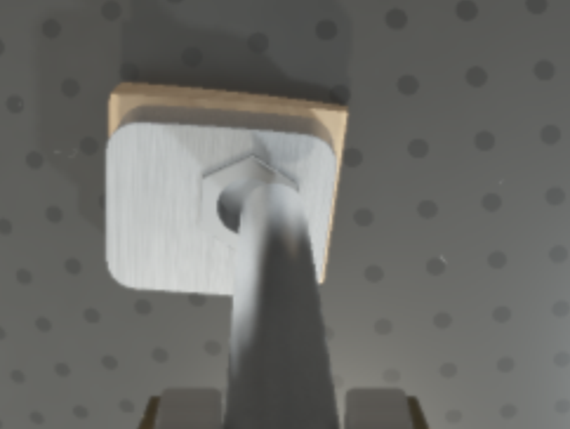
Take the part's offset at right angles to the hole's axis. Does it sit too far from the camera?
No.

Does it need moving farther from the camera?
Yes.

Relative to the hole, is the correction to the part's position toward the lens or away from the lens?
Away from the lens

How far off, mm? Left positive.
-6.4 mm

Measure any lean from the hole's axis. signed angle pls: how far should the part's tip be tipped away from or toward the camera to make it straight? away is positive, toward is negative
-5.6°

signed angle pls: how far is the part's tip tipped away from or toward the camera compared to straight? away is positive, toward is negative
+5.6°

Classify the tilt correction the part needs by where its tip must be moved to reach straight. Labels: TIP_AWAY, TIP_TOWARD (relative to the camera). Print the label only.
TIP_TOWARD
